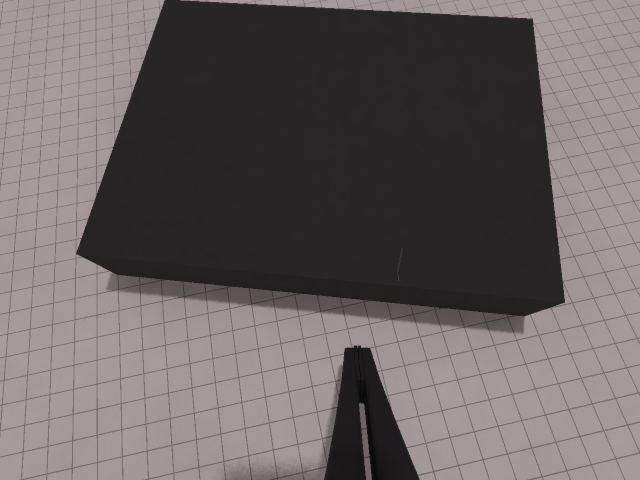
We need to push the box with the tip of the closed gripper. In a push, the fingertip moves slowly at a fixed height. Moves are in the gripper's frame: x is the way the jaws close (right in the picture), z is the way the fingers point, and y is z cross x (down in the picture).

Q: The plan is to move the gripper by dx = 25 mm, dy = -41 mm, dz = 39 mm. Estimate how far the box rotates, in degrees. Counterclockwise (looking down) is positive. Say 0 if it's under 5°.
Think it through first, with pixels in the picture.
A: The push goes from (357, 356) to (409, 224).
In the picture, it goes mostly up.
The center of mass is at (329, 144).
The push's line passes right of the center of mass.
Pushing up, right of the center of mass, turns it counterclockwise.
Answer: 14
